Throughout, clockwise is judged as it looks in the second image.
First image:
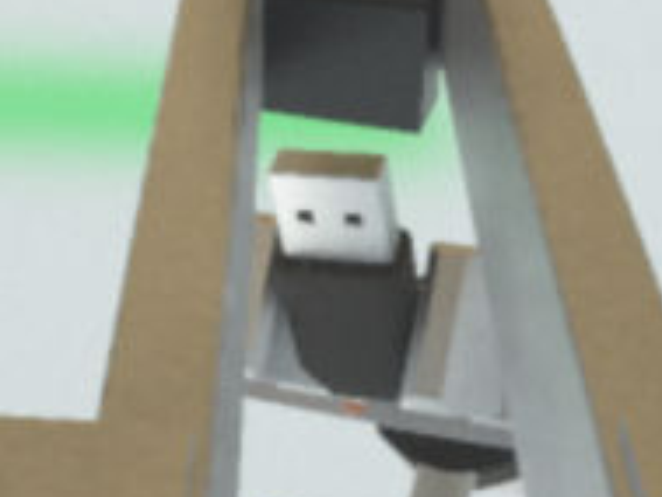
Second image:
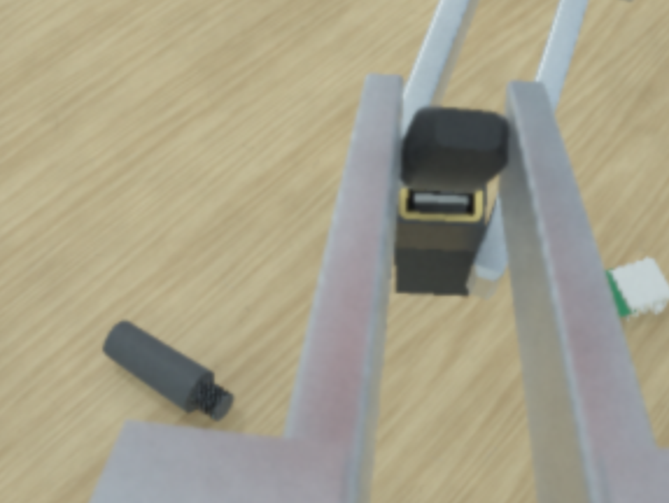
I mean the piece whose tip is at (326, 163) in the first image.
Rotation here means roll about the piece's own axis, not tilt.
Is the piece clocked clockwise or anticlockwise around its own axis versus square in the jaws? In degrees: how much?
Clockwise, 0.8°
